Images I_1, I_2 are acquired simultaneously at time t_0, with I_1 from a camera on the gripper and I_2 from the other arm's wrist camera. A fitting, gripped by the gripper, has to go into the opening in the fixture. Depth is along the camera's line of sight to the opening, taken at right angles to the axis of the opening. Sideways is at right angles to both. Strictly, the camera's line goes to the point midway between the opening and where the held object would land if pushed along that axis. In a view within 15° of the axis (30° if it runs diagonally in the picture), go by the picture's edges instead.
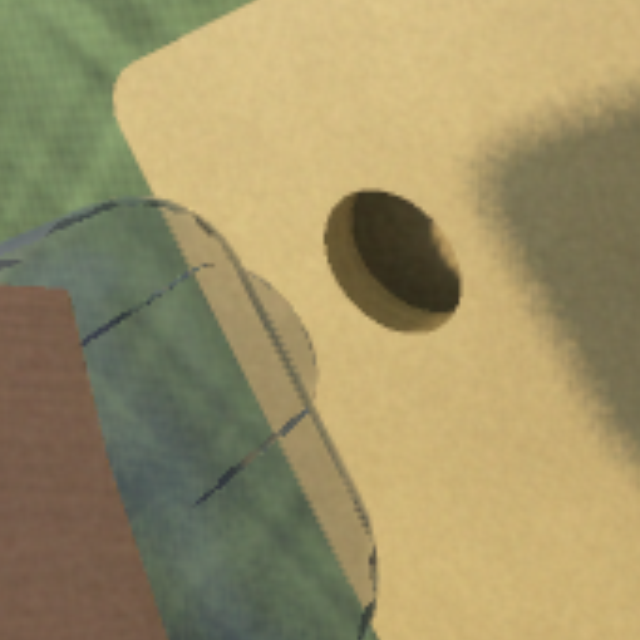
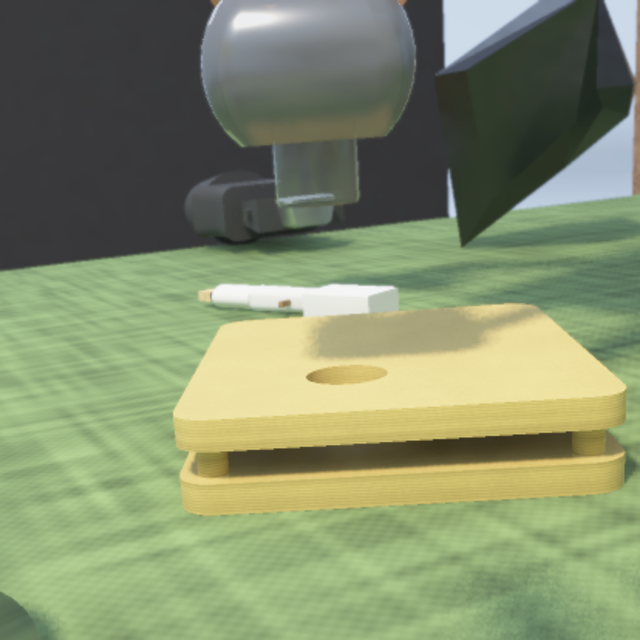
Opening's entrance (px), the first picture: (390, 261)
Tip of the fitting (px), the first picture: (244, 343)
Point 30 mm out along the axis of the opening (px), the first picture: (205, 400)
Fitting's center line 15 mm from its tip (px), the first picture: (129, 427)
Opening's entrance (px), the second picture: (346, 374)
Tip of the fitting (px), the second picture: (318, 203)
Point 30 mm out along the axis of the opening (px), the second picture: (336, 195)
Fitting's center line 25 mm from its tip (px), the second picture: (308, 45)
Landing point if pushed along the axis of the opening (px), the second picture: (328, 368)
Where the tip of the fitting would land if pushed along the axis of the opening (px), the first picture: (419, 216)
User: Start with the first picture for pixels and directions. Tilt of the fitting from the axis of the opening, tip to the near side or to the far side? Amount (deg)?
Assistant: 0°
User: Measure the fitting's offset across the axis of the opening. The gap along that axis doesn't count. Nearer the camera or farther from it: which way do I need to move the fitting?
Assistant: Farther from it.
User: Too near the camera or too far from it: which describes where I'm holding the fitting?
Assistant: Too near the camera.
